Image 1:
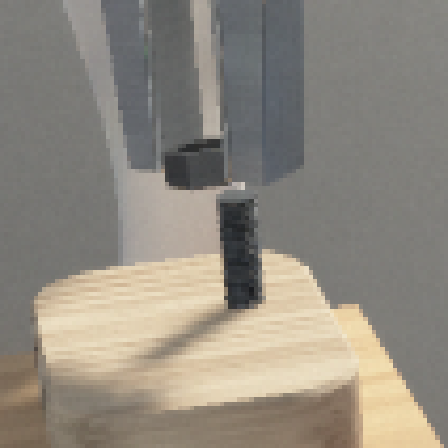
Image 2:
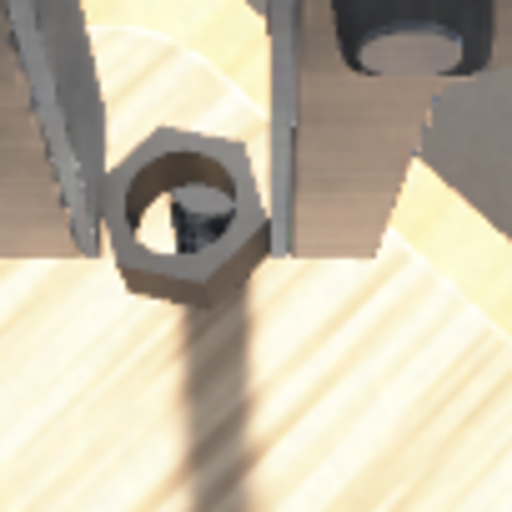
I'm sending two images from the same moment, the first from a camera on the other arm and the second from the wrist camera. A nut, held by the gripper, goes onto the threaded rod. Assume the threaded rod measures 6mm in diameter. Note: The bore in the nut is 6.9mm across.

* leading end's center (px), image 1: (206, 181)
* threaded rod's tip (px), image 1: (236, 194)
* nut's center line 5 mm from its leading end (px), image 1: (201, 146)
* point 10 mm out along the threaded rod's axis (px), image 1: (230, 126)
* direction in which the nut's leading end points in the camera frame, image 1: [0.16, 0.92, 0.34]
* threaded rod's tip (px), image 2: (209, 177)
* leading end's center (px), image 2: (192, 235)
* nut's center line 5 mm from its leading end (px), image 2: (181, 202)
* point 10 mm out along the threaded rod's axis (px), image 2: (203, 115)
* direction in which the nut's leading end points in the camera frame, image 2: [0.03, 0.41, 0.91]
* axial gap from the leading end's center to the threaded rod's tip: 3.5 mm
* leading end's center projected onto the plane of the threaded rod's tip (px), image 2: (194, 253)
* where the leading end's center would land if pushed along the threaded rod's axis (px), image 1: (208, 205)
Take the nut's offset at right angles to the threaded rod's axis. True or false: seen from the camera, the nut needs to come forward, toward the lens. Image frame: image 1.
False
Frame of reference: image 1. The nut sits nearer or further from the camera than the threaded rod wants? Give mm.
Nearer, 3.7 mm.
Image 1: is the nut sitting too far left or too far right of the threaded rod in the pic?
too far left
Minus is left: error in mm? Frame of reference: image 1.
-4.0 mm
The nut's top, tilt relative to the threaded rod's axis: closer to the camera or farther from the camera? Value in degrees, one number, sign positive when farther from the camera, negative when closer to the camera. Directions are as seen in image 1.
5.6
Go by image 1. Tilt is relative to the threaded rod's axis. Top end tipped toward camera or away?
away
